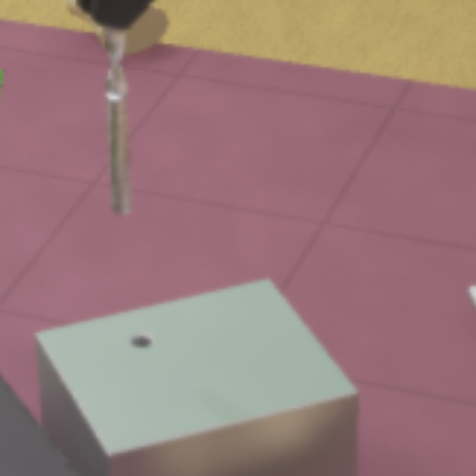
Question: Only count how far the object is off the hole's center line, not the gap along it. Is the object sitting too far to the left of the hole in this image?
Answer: Yes
